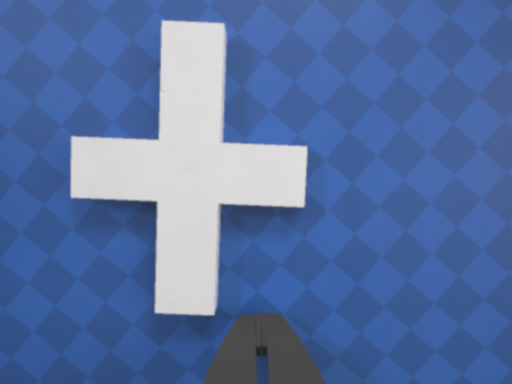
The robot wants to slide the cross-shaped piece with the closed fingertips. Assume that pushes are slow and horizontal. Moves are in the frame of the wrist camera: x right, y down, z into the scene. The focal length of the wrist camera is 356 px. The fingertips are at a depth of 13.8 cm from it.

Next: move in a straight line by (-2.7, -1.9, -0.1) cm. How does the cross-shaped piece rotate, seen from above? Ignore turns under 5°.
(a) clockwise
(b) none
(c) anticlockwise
a

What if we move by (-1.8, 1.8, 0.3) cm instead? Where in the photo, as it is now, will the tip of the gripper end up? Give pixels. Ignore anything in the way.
(214, 359)

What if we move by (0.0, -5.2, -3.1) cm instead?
(261, 180)

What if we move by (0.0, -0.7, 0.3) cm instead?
(260, 297)

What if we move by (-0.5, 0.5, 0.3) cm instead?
(248, 328)
